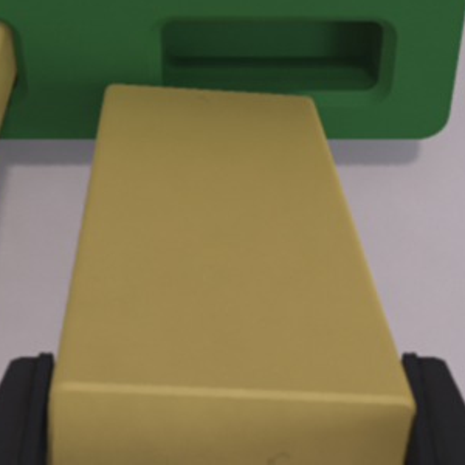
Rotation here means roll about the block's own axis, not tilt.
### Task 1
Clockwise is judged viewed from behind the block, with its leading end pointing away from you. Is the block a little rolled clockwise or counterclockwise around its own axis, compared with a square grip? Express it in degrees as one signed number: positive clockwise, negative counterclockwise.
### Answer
5

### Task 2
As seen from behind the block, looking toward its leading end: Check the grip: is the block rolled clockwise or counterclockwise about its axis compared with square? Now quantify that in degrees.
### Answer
5° clockwise

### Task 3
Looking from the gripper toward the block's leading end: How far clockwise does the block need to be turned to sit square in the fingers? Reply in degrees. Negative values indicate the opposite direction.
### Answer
-5

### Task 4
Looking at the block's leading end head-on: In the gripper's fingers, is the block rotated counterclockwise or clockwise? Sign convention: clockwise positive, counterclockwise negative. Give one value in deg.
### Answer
-5

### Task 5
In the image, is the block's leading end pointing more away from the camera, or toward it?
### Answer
Away
